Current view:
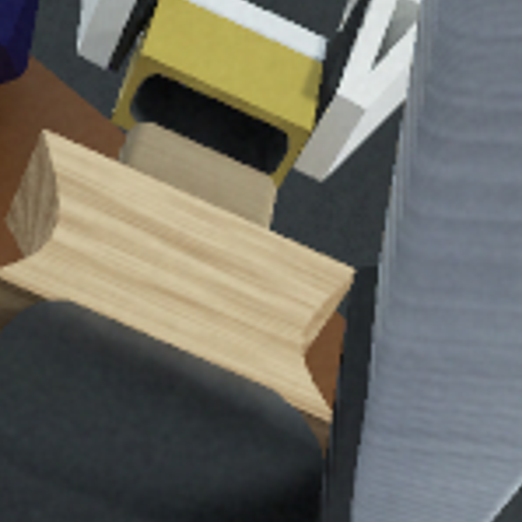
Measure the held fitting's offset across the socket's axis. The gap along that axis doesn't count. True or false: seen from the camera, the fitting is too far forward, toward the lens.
True
